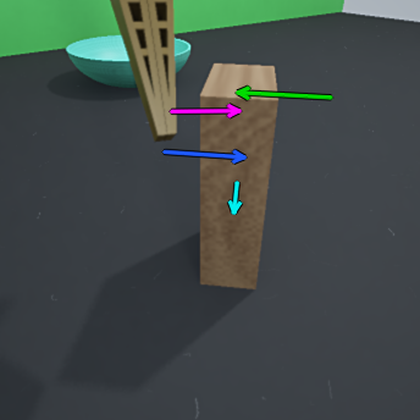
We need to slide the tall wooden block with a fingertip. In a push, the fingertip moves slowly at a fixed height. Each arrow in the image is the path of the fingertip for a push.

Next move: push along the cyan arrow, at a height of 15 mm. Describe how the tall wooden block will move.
It slides along with almost no turn.
